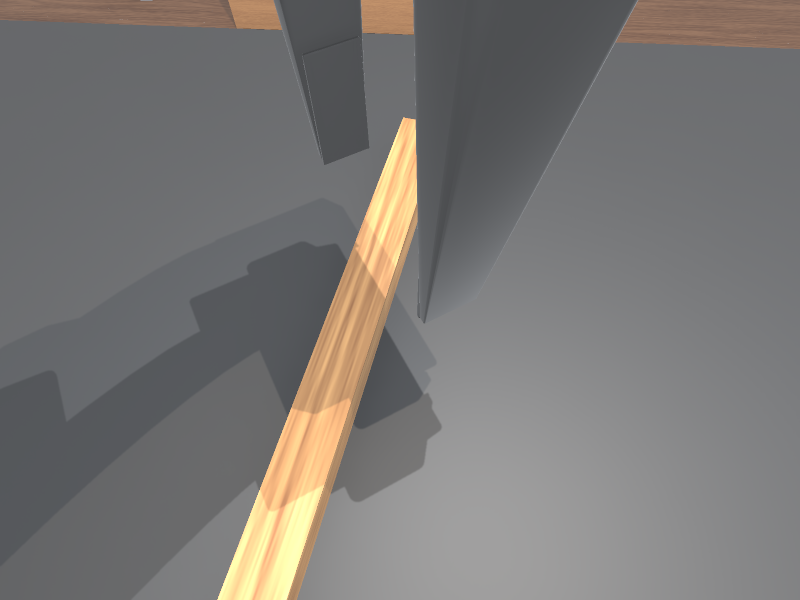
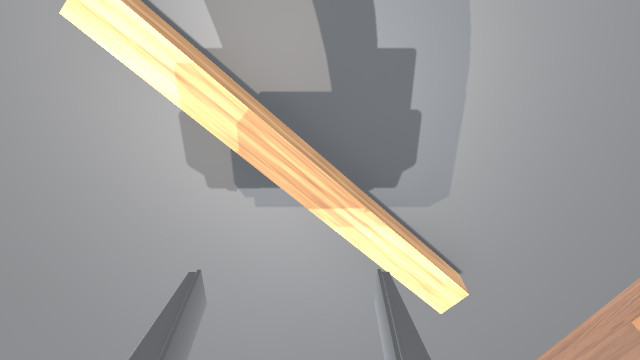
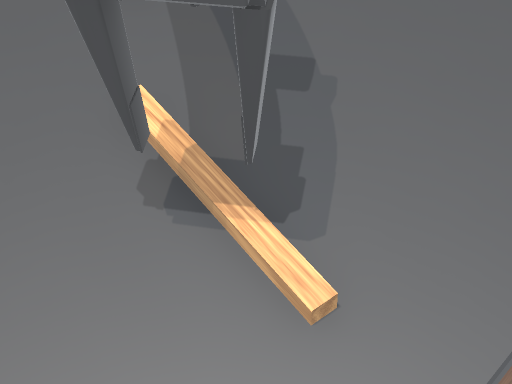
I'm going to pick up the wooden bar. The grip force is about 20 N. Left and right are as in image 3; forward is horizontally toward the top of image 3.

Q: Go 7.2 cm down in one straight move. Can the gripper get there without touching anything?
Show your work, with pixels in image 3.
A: Path of the gripper's tip: (196, 148) to (208, 224)
Height above the table: 6.7 cm to -0.6 cm
After 5.2 cm, a finger hits the wooden bar at (250, 219).
Answer: No.
